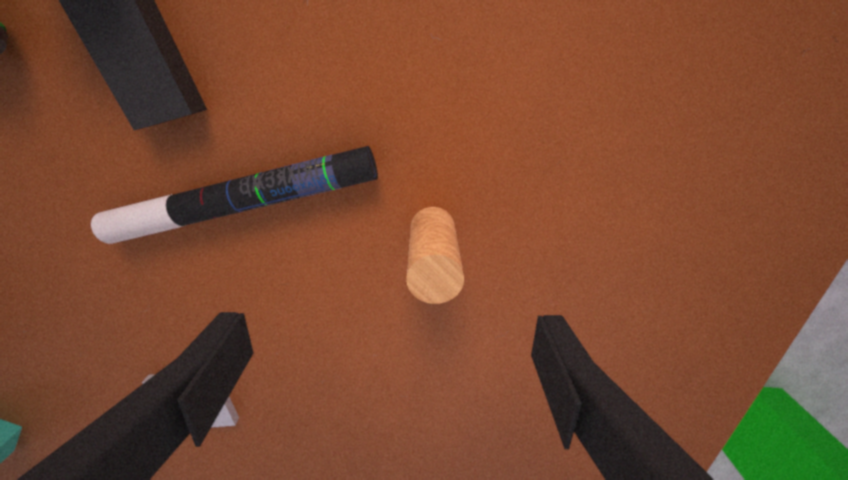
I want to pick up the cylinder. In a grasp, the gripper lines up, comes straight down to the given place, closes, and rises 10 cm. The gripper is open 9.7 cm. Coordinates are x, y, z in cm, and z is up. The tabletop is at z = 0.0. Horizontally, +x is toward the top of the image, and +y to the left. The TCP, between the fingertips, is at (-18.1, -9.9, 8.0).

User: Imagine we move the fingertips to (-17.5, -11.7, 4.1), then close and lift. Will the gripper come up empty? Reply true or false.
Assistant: false

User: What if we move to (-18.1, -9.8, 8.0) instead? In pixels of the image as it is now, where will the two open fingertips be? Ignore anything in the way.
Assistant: (248, 333) and (533, 335)

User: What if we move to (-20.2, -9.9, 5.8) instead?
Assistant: (281, 338) and (513, 340)

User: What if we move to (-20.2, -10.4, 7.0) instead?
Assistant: (285, 359) and (534, 361)
